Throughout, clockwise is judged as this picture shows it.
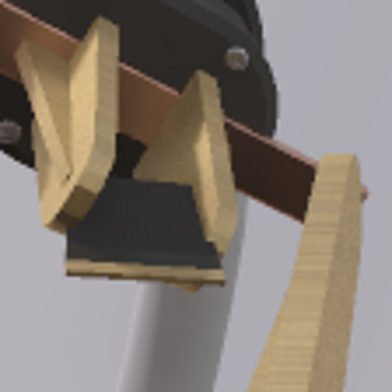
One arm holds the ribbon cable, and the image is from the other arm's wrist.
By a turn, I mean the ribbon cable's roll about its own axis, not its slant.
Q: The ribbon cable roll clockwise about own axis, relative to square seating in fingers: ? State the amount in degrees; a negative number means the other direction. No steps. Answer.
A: -22
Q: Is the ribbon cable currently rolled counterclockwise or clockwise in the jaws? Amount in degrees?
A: 22° counterclockwise
